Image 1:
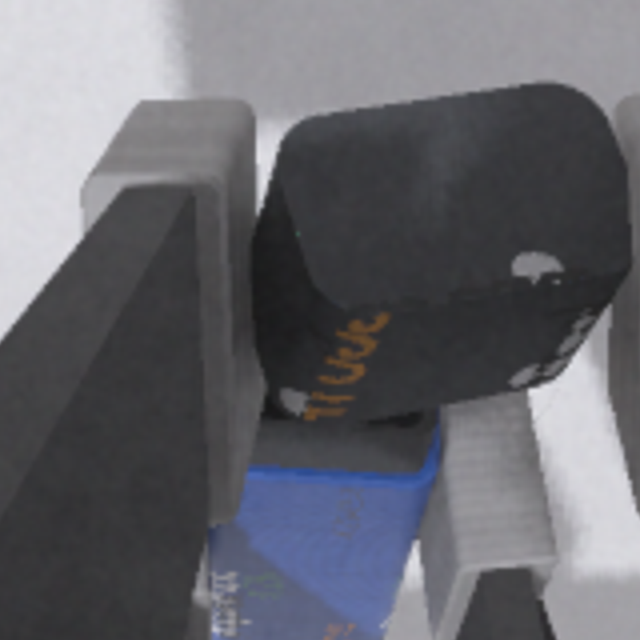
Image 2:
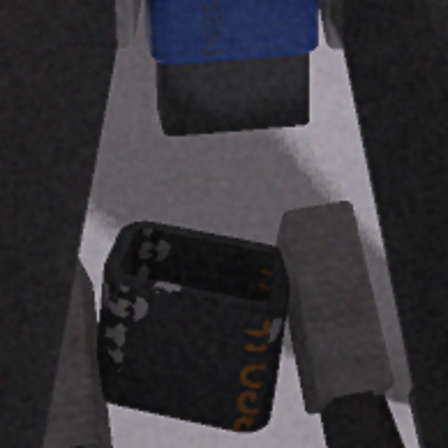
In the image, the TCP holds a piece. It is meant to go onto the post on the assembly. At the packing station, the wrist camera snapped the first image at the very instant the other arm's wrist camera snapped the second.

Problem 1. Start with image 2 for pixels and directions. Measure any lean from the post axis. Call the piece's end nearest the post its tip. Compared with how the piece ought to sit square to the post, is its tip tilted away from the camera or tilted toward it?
Toward it
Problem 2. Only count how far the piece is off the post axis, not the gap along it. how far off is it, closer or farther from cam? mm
closer, 4.1 mm
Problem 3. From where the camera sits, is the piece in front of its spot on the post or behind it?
in front
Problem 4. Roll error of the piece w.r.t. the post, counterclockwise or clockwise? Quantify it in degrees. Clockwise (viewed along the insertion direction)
18° counterclockwise
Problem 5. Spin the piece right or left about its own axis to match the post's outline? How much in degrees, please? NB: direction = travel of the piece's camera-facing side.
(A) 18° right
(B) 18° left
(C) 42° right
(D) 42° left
A
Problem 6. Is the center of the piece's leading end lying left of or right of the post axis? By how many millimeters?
5.0 mm left
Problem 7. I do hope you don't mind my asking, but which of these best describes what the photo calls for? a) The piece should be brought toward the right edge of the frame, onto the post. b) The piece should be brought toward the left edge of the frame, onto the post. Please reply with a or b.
a
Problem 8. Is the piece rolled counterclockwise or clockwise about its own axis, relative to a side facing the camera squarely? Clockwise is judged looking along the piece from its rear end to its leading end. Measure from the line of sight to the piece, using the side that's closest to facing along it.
counterclockwise
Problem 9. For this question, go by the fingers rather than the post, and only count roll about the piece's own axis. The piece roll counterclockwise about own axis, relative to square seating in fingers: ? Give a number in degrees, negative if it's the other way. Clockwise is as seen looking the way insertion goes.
+17
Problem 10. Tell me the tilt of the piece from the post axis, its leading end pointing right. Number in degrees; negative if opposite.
+7
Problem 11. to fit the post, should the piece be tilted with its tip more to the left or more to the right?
left
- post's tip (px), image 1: [327, 373]
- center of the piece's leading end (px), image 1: [407, 317]
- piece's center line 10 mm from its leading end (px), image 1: [434, 258]
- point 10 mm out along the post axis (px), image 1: [333, 329]
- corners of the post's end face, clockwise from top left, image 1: [219, 311], [440, 325], [437, 436], [211, 422]
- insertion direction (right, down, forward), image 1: [-0.08, 0.41, 0.91]
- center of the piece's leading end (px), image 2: [200, 263]
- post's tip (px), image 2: [232, 114]
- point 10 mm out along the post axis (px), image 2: [233, 178]
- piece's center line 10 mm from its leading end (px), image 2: [193, 322]
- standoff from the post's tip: 21.0 mm
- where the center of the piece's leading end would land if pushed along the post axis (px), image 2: [196, 127]
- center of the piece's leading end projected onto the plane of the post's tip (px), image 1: [386, 410]
